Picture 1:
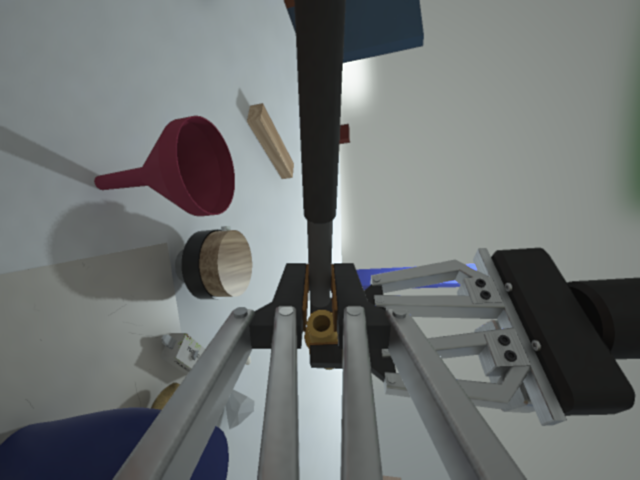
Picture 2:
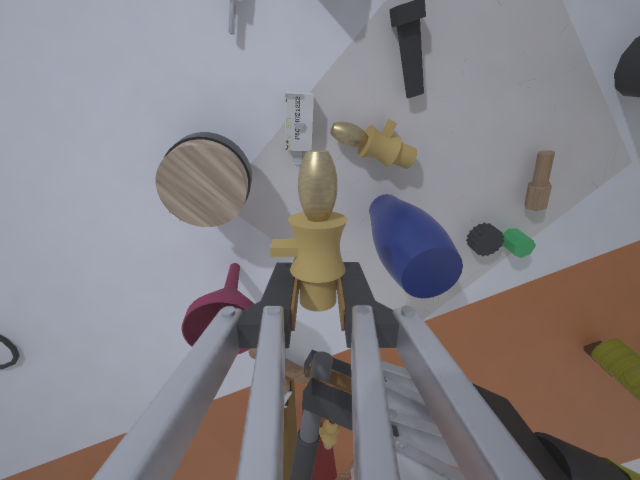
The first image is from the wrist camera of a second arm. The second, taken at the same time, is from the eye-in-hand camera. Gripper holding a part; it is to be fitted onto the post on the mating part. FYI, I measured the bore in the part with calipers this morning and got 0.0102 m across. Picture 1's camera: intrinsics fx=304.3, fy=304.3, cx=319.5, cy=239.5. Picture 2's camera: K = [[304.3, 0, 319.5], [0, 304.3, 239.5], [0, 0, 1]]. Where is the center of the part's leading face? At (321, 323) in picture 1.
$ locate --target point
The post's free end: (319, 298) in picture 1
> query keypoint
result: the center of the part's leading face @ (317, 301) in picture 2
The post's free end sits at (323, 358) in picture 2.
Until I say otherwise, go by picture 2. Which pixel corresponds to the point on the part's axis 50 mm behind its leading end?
(317, 193)
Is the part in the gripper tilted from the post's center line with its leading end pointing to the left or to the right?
right
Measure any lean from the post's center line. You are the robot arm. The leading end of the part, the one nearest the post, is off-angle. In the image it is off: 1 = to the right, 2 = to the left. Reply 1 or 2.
1
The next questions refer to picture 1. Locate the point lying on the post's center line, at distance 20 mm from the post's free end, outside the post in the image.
(319, 323)
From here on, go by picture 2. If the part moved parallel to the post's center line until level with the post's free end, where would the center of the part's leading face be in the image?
(308, 357)
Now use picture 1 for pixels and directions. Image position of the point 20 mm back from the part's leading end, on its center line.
(324, 337)
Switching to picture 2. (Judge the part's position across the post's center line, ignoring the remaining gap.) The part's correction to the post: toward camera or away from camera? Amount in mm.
Away from camera, 1.7 mm.
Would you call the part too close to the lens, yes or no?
Yes
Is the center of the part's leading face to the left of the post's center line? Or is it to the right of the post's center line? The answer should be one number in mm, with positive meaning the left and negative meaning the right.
+7.3
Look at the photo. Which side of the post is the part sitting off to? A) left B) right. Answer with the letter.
A
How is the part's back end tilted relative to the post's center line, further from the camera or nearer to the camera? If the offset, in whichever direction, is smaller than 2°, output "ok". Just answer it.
nearer
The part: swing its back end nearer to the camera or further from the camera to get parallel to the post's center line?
further
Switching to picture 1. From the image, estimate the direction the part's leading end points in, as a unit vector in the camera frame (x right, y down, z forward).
[-0.09, -0.65, -0.76]
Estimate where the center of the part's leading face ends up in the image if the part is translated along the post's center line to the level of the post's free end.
(321, 286)
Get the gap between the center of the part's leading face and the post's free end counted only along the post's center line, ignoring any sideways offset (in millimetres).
30.9 mm
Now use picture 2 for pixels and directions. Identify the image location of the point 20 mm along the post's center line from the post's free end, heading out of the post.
(329, 322)
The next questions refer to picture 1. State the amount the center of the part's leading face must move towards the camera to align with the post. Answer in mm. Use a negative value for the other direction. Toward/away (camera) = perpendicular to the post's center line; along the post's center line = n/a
+7.4
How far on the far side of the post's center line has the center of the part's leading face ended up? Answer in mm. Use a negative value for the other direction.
+7.4
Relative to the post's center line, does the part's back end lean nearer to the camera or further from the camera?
further
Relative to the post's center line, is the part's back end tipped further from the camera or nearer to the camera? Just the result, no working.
further
